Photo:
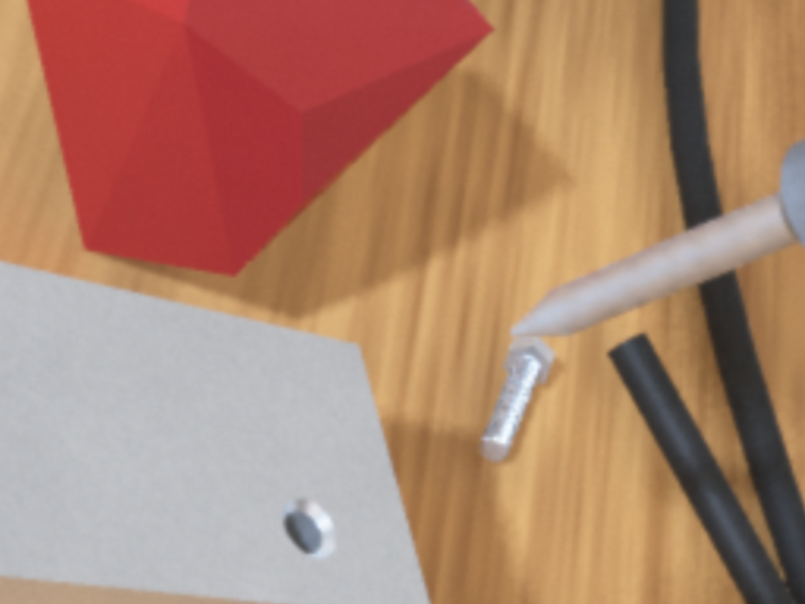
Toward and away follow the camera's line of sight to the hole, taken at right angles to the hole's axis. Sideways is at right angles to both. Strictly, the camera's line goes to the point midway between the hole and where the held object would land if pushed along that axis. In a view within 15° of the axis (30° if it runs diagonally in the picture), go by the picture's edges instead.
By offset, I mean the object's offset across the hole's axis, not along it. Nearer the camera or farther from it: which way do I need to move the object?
Farther from it.
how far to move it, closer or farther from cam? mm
farther, 2 mm
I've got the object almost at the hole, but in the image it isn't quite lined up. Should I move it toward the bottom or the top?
bottom
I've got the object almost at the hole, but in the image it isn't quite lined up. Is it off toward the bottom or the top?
top
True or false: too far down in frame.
False
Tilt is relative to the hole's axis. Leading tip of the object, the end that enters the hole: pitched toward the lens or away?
Away
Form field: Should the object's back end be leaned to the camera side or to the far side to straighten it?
The back end should be leaned 12° to the far side.
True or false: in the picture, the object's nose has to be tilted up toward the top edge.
False
